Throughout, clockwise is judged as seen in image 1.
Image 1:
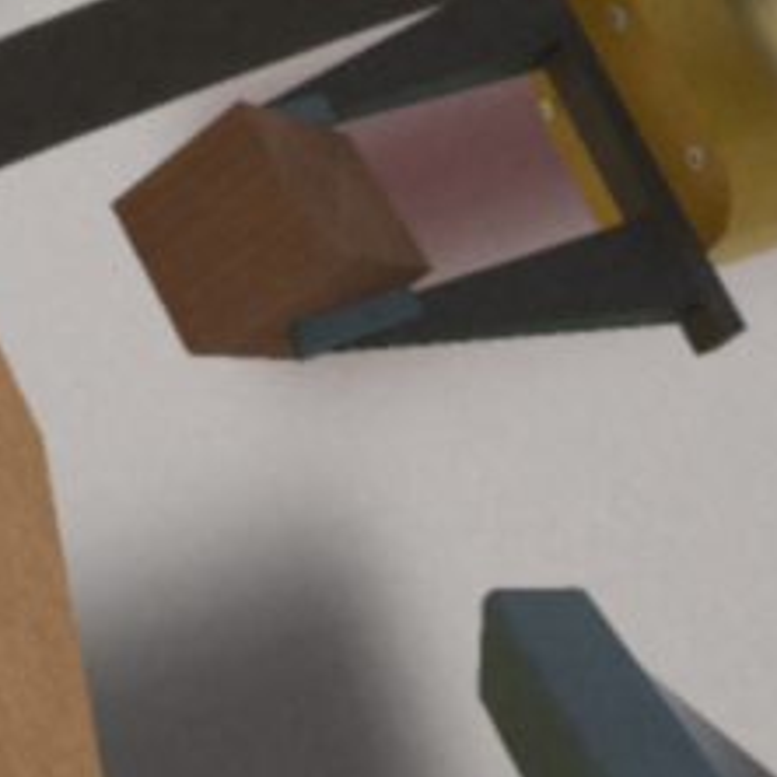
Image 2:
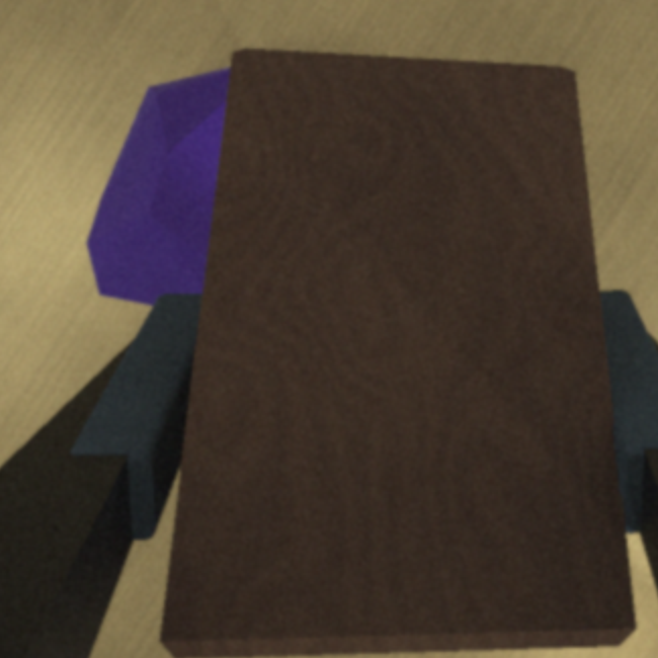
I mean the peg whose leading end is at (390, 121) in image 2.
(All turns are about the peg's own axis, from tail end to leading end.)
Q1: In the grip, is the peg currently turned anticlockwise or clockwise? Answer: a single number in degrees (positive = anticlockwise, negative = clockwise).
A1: 7
